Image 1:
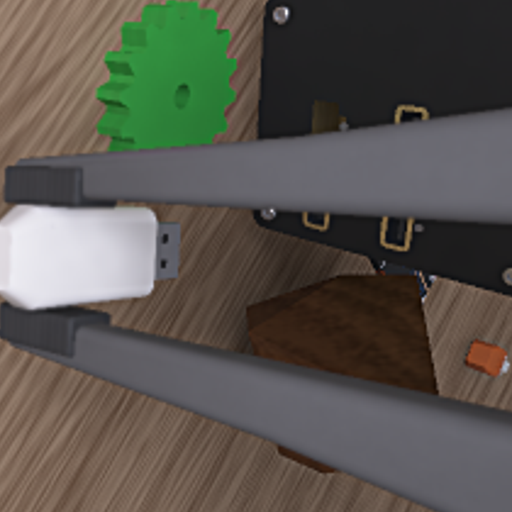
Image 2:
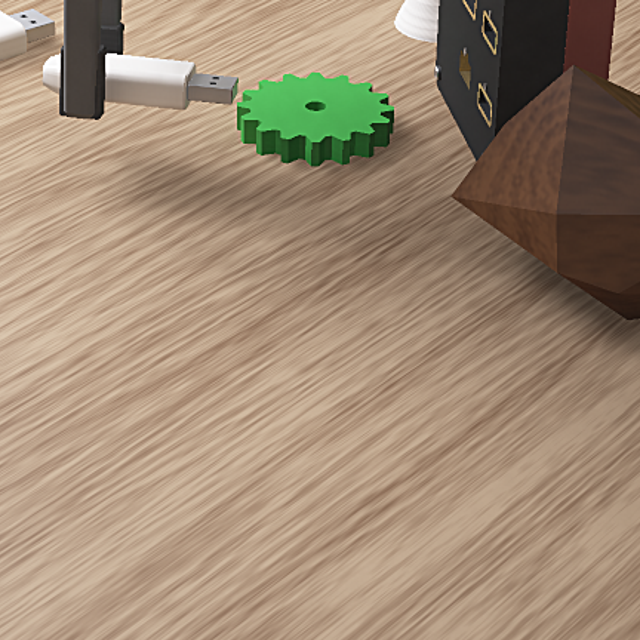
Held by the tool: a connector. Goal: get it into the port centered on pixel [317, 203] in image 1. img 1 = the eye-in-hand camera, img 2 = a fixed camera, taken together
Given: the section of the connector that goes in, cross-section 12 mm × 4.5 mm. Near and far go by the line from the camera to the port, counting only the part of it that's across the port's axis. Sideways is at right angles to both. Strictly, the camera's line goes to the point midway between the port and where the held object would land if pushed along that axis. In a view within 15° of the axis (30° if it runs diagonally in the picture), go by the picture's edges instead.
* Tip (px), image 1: (171, 249)
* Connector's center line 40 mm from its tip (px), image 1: (43, 255)
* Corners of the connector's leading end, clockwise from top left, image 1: (164, 221), (181, 222), (178, 278), (161, 275)
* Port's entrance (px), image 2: (484, 104)
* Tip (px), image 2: (235, 91)
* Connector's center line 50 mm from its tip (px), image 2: (50, 71)
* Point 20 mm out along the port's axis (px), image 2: (413, 109)
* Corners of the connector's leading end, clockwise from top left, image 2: (238, 77), (237, 93), (231, 105), (232, 88)
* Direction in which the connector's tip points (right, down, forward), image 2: [0.99, 0.11, -0.02]
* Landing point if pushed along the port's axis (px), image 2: (477, 77)
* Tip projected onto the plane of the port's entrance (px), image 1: (334, 174)
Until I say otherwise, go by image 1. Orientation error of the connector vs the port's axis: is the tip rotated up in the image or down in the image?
Down
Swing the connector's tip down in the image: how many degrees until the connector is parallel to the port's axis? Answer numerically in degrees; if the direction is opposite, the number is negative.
-12.4
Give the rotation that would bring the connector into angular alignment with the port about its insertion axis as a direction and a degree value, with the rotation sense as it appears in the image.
clockwise 10.0 deg
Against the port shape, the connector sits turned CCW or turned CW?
CCW
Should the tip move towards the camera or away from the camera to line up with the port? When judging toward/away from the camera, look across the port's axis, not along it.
Away
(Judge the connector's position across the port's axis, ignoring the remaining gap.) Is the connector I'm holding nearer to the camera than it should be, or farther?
It's nearer than it should be.
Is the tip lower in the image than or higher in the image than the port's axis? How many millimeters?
Higher, 5 mm
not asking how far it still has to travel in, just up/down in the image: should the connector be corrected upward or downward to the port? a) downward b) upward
a
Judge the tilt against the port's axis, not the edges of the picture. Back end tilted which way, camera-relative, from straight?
Toward the camera.
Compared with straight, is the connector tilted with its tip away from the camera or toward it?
It's tilted with its tip away from the camera.
